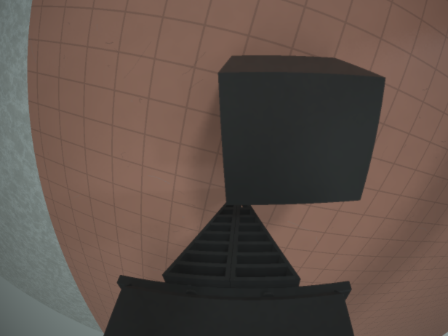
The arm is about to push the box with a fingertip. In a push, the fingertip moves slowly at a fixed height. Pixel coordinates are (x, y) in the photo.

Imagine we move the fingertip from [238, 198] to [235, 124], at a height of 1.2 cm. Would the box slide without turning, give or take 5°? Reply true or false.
false
